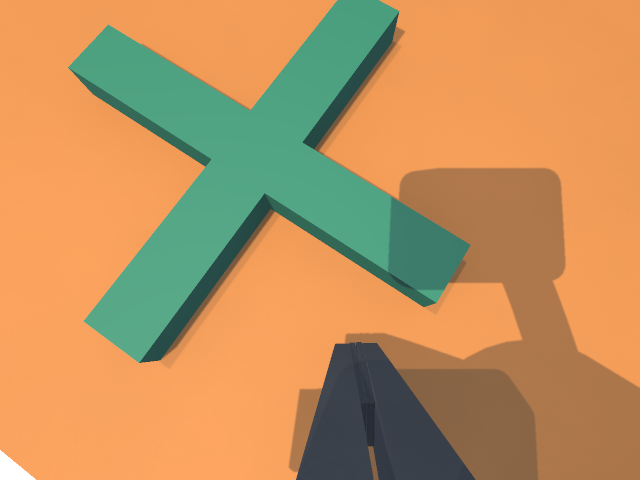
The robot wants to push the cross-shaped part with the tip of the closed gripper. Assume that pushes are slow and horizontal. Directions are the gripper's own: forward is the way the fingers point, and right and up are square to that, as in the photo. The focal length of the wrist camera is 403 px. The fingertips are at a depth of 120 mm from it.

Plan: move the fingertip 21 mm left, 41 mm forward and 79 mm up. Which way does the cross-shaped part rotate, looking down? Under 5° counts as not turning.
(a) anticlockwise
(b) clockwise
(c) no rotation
a

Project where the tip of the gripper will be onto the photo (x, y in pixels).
[287, 96]

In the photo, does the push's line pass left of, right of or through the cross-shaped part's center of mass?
Right of it

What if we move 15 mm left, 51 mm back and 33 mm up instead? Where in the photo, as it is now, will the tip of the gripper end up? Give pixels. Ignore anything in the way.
[287, 344]
